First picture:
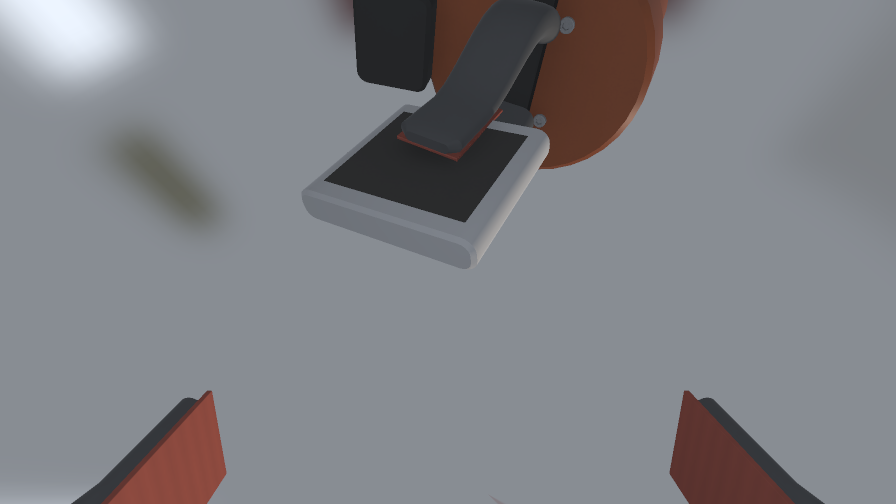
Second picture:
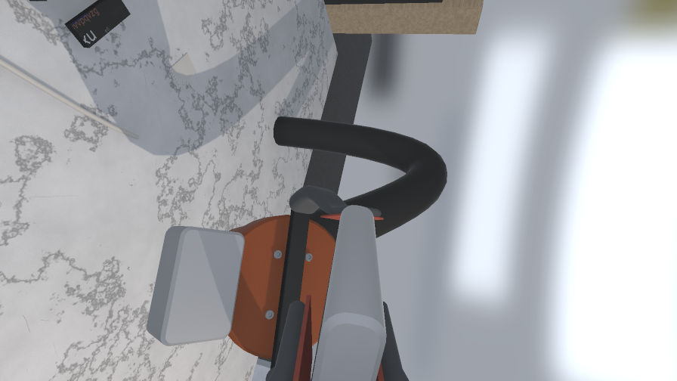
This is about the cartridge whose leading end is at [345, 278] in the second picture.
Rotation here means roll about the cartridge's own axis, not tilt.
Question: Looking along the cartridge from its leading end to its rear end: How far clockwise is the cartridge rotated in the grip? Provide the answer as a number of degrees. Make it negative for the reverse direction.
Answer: -9
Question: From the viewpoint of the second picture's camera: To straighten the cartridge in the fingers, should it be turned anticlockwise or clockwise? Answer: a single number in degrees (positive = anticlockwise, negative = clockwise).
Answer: 9
